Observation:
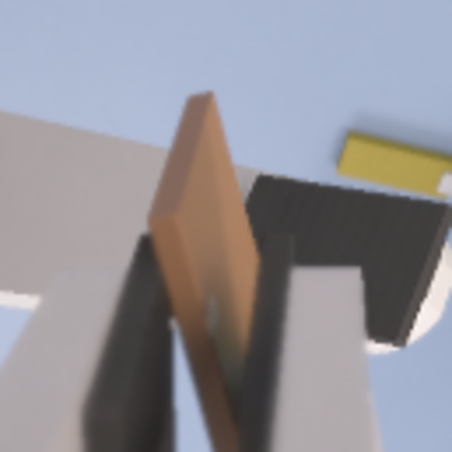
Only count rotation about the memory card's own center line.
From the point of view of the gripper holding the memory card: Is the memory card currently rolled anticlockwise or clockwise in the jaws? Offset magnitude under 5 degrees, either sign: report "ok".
anticlockwise

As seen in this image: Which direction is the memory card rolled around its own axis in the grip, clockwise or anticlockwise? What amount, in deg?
14 degrees anticlockwise

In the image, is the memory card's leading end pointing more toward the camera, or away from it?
away
